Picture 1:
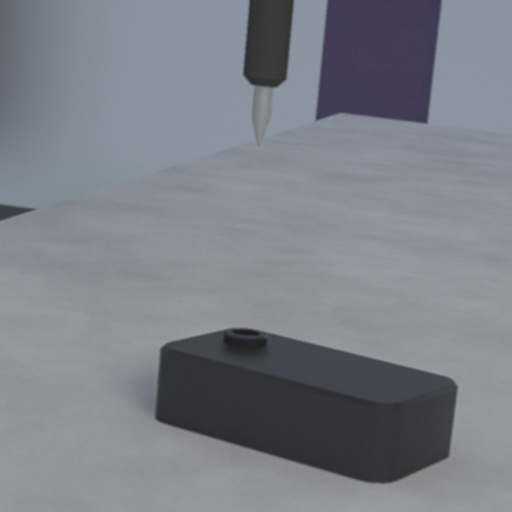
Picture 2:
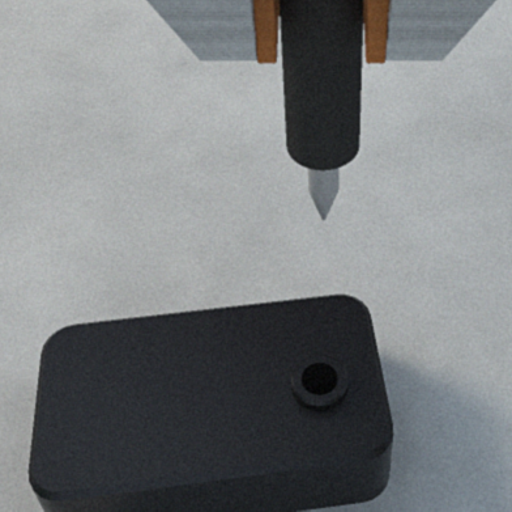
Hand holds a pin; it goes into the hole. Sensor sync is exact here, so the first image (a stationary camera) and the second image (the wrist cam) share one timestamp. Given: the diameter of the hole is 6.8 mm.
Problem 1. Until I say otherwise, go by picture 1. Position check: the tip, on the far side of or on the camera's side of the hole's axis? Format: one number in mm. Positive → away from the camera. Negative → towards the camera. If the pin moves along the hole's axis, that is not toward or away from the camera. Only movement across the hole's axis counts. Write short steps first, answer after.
Picture 1: tip at (258, 145), hole at (245, 332)
Picture 2: tip at (323, 218), hole at (319, 378)
Let g be the gap along the axis, d the offset away from picture 1's camera, and s the offset to the right in picture 1
s ≈ -1.0 mm
In picture 1 it looks 43.3 mm out along the axis: 0.97 g + 0.23 d = 43.3
In picture 2 it looks 23.0 mm out along the axis: 0.51 g - 0.65 d - 0.56 s = 23.0
Solving: g = 44.5 mm, d = 0.4 mm
=> +0.4
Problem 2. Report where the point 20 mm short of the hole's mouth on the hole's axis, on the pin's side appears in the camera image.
(253, 249)
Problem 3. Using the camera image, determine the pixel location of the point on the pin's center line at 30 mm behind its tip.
(270, 13)
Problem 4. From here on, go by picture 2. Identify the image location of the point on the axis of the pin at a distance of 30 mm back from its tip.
(322, 63)
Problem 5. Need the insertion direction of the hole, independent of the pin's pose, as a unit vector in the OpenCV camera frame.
[0.01, 0.72, 0.69]
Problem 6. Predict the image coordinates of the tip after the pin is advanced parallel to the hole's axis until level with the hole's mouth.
(325, 377)
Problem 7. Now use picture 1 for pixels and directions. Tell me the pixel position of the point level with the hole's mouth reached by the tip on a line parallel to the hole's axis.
(241, 331)
